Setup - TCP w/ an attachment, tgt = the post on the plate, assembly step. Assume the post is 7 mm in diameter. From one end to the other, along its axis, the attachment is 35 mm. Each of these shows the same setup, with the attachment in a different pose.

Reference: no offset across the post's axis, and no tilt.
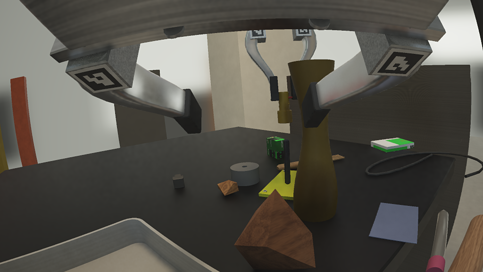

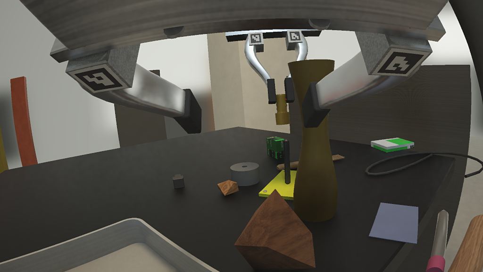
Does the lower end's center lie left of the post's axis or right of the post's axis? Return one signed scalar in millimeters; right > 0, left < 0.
-2.4
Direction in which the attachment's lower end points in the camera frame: [0.10, 0.99, 0.10]
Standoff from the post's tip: 16.6 mm
